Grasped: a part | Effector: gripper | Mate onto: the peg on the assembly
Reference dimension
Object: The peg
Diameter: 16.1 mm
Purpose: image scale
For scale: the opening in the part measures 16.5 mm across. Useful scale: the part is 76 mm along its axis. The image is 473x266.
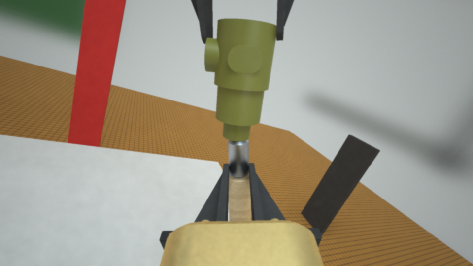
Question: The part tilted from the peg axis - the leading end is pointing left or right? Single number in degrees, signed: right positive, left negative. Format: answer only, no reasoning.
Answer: -7

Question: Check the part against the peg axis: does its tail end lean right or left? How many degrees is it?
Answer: right, 7°

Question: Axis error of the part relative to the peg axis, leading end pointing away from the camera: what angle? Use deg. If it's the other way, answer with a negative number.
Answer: 2

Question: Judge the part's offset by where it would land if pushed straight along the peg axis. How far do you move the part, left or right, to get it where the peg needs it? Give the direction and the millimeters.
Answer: 2 mm right

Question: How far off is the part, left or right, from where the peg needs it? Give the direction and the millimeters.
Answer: 2 mm left
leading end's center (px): (235, 136)
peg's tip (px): (238, 138)
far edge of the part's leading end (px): (235, 131)
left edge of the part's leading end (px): (222, 135)
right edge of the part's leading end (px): (249, 137)
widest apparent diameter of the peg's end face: 16 px
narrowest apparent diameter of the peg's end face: 6 px
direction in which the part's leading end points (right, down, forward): [-0.10, 0.93, 0.36]
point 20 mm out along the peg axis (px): (237, 113)
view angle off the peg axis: 69°
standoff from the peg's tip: 2 mm
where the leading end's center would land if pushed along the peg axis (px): (235, 138)
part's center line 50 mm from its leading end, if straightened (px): (234, 67)
